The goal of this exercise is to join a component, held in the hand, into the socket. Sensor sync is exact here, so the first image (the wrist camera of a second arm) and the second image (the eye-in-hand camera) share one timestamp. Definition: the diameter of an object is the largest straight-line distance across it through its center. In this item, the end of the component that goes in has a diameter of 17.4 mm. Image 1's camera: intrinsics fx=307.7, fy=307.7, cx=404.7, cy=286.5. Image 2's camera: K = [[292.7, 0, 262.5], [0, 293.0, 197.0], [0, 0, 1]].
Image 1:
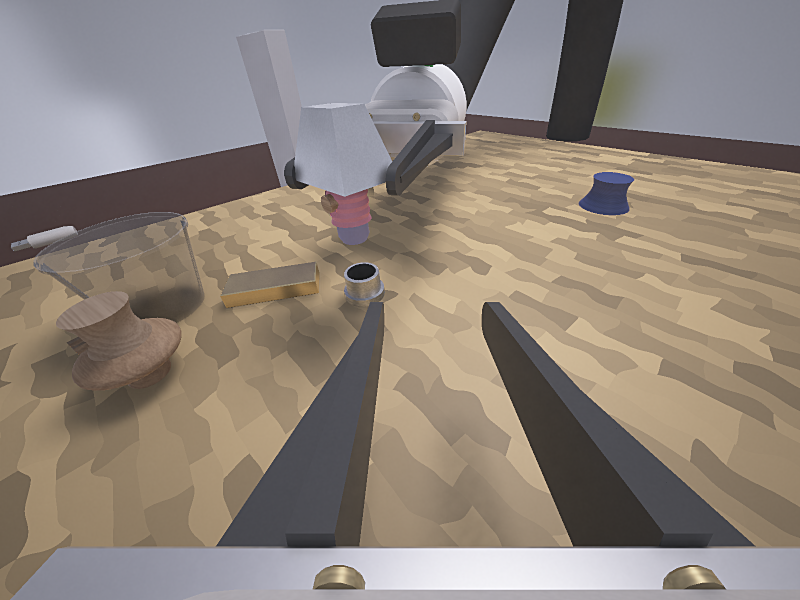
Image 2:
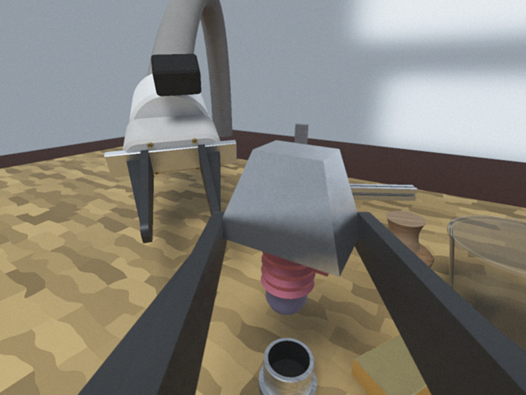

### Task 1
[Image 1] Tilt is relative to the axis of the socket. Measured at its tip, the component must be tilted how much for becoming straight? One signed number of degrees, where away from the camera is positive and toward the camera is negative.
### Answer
+2°
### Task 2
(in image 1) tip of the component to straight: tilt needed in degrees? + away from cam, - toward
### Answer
+2°
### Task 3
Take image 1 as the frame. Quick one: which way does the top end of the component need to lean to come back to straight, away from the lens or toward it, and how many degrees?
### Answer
Toward the lens, 2°
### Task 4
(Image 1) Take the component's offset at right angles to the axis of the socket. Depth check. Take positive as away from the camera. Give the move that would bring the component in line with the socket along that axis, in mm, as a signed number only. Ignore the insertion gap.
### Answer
+5.3
